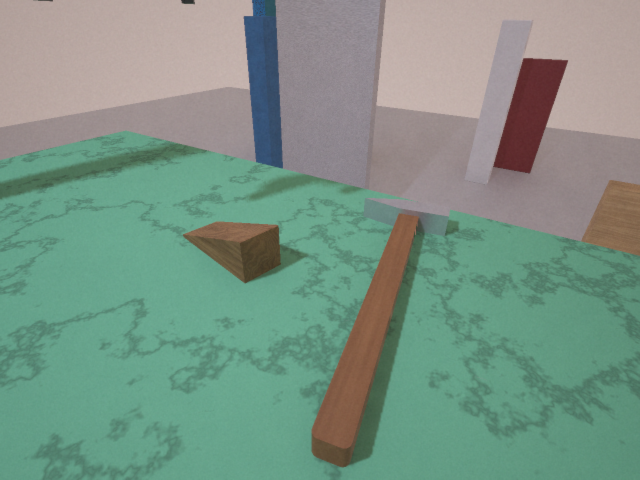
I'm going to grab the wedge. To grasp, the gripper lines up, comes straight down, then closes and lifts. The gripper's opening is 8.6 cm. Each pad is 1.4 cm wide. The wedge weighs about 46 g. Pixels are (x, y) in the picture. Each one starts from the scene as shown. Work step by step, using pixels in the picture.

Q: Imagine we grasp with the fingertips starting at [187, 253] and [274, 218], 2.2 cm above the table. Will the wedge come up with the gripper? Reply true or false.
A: Way in: clear.
The fingers overlap it by 0.6 cm from their tips.
Width at the pads: 3.6 cm
Once gripped, the pads press on it head-on.
Weight: about 46 g
Center of mass: [236, 243], 0.1 cm horizontally from the middle of where it's gripped
The pads can hold that.
Answer: true

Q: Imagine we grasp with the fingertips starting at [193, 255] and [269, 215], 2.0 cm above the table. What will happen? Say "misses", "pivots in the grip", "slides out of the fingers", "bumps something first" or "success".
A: Way in: clear.
The fingers overlap it by 0.8 cm from their tips.
Width at the pads: 3.8 cm
Once gripped, the pads press on it about 5° from head-on.
Weight: about 46 g
Center of mass: [236, 243], 0.5 cm horizontally from the middle of where it's gripped
The pads can hold that.
Answer: success

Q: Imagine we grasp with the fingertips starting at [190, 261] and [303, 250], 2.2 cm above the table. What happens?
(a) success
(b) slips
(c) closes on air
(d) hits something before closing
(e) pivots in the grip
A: Way in: clear.
The fingers overlap it by 1.6 cm from their tips.
They meet a corner or a slope.
That's too steep for friction to hold.
Answer: b

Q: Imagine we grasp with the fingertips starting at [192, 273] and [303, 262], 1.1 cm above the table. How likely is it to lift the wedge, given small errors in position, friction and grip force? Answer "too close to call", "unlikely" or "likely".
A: Way in: clear.
The fingers overlap it by 2.7 cm from their tips.
They only catch its edge, so the first finger pushes it aside.
Answer: unlikely

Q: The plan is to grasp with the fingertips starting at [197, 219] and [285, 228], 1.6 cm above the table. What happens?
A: Way in: clear.
The fingers overlap it by 0.6 cm from their tips.
They meet a corner or a slope.
That's too steep for friction to hold.
Answer: It slips out of the fingers as they lift.
